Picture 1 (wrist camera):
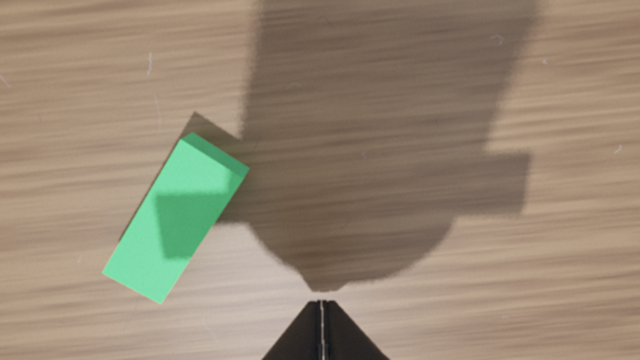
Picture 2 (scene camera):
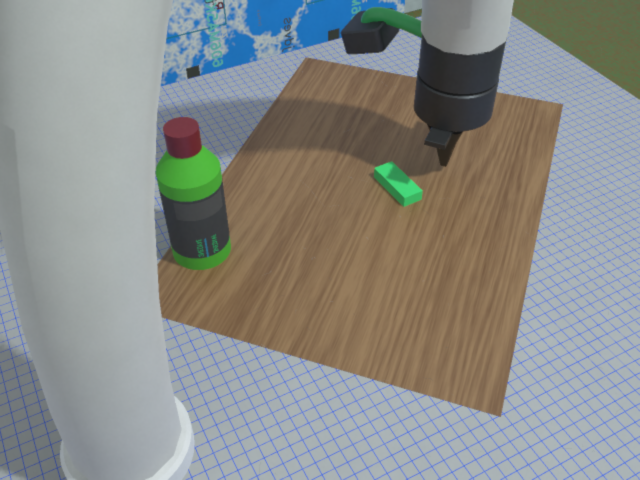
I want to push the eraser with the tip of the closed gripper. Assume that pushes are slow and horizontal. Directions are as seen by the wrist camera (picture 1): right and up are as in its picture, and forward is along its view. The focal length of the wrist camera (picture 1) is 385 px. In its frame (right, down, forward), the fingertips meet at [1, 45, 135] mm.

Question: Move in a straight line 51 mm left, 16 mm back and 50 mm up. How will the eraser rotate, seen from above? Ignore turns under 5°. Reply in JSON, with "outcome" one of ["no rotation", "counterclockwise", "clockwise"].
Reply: {"outcome": "counterclockwise"}
